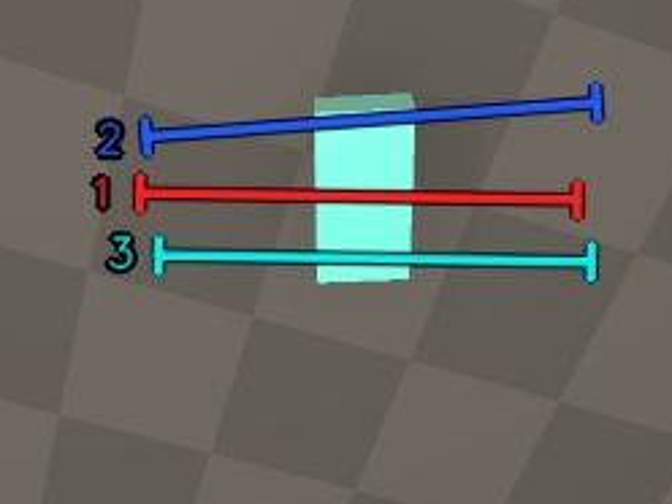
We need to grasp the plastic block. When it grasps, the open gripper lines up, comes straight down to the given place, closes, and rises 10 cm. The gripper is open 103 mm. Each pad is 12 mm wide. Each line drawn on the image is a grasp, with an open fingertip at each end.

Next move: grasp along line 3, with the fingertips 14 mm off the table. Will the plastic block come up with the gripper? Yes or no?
No
